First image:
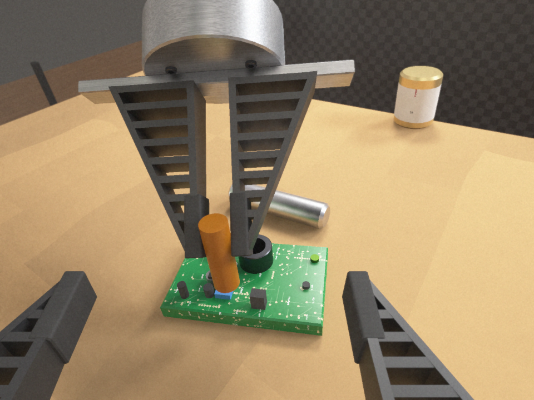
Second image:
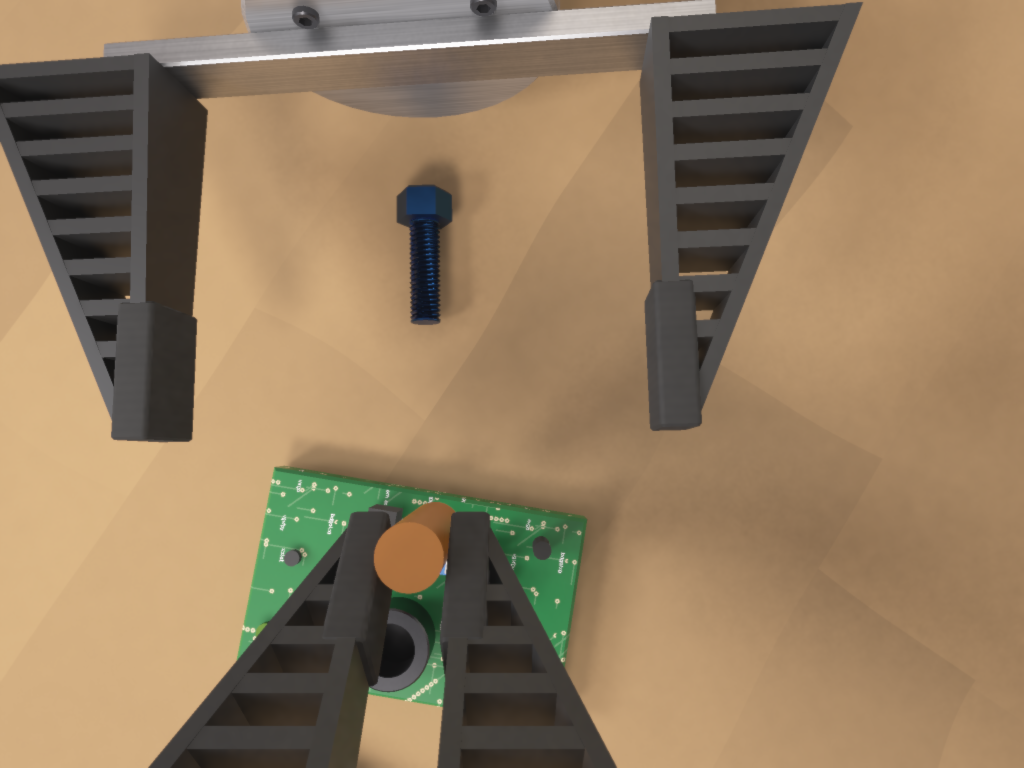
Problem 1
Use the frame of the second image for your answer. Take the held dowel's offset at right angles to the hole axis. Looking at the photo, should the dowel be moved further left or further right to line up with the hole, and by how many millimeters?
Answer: Further left, 10.6 mm

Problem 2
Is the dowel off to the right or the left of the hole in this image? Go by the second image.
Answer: The right

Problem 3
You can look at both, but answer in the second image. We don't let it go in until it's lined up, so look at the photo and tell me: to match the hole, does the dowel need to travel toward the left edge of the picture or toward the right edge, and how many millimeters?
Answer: Toward the left edge, 10.6 mm

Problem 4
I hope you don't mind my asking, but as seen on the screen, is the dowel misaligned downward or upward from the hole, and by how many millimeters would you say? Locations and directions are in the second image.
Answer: Upward, 27.5 mm

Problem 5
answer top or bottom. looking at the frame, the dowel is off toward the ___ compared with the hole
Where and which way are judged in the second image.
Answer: top
